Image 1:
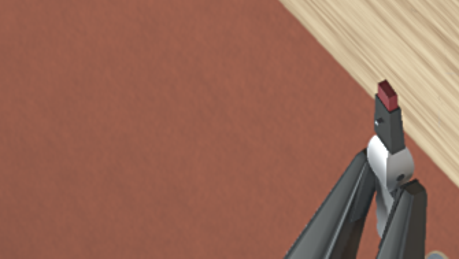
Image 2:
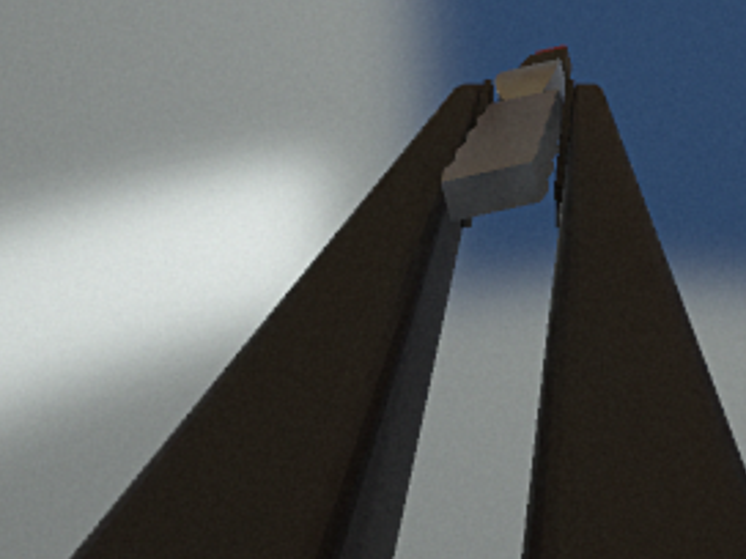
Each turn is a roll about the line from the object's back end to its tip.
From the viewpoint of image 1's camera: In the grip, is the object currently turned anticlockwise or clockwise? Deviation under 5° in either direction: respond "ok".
clockwise
